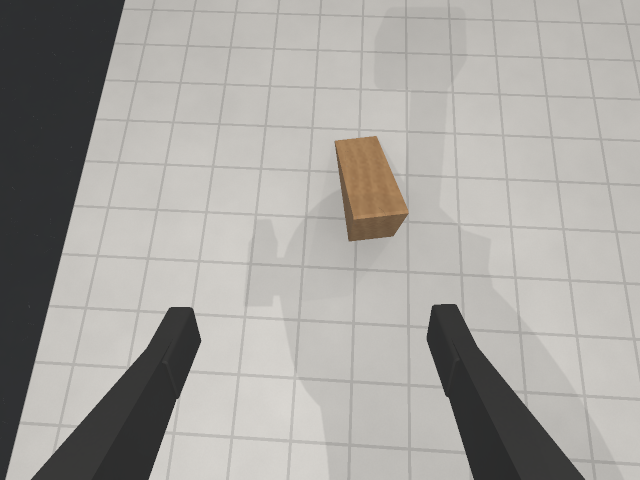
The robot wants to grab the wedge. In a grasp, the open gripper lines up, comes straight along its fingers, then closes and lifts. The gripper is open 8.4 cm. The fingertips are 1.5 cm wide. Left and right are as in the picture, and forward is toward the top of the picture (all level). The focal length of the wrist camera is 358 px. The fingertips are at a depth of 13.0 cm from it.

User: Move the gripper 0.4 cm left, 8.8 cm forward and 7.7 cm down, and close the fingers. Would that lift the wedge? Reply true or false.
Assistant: false

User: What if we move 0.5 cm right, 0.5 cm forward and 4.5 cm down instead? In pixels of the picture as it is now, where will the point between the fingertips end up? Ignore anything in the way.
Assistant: [326, 316]

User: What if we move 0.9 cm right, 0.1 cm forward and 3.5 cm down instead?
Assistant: [335, 323]

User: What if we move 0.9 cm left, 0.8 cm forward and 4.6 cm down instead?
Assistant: [297, 309]

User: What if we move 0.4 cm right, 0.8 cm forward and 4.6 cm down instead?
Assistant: [324, 310]
